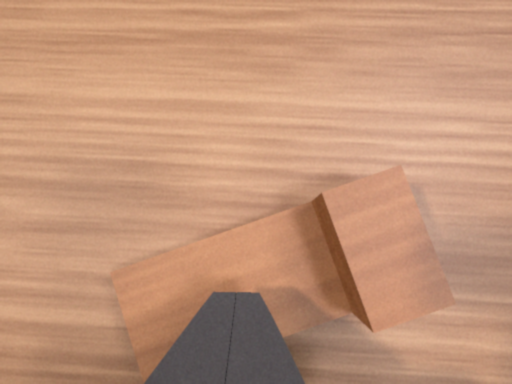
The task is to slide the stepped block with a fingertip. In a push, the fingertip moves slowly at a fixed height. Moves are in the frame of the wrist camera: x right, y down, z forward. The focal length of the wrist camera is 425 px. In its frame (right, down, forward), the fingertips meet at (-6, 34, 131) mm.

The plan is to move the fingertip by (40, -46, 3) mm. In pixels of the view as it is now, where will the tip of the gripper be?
(364, 155)

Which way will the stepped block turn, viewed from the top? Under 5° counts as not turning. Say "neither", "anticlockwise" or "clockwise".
clockwise
